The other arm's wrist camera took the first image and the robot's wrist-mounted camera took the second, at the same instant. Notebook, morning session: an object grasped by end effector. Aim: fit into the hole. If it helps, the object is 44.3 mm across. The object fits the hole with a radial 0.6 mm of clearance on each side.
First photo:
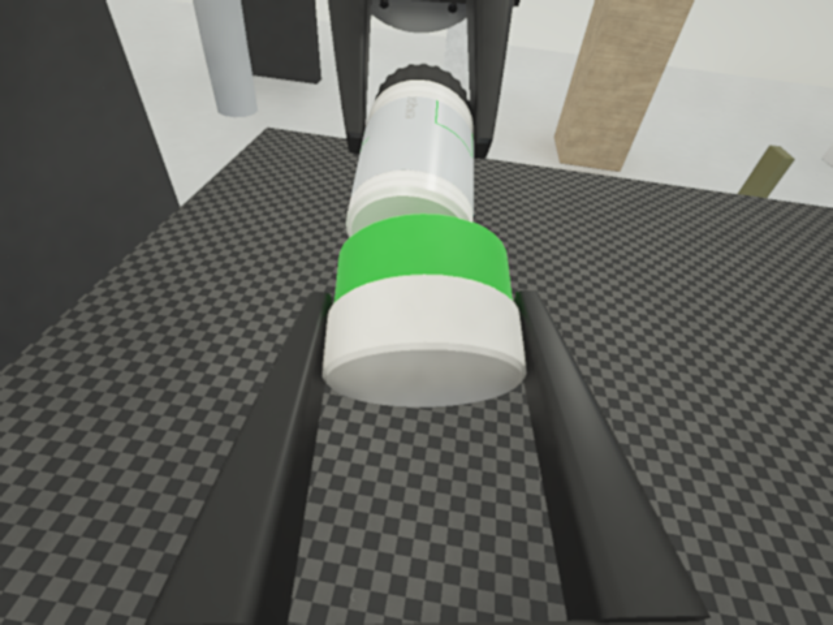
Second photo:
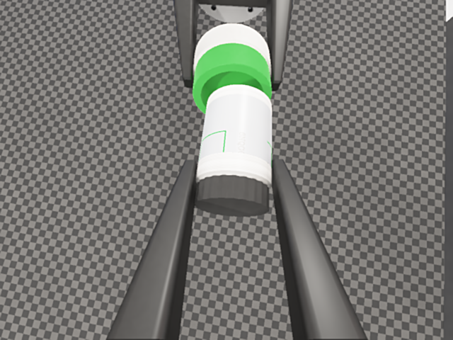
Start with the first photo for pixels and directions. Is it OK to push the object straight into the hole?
Not yet. Swing the object's rear end 4° to the left and 4° toward the viewer, pivoting on its leading end. Shift the object 5 mm to the right and 2 mm away from the viewer. Then slide it straight in.
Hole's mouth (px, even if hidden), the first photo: (423, 266)
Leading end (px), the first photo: (408, 238)
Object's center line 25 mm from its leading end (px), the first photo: (414, 187)
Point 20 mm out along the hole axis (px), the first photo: (422, 219)
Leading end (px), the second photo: (239, 106)
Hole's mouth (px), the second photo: (232, 97)
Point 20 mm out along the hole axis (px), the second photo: (232, 118)
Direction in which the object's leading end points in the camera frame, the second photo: [0.08, -0.90, 0.42]
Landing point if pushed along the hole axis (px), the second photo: (239, 95)
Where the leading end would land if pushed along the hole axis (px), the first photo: (408, 263)
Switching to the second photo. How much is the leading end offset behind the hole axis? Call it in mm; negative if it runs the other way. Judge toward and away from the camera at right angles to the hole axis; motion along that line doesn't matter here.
-2
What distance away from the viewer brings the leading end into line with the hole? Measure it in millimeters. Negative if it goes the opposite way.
2
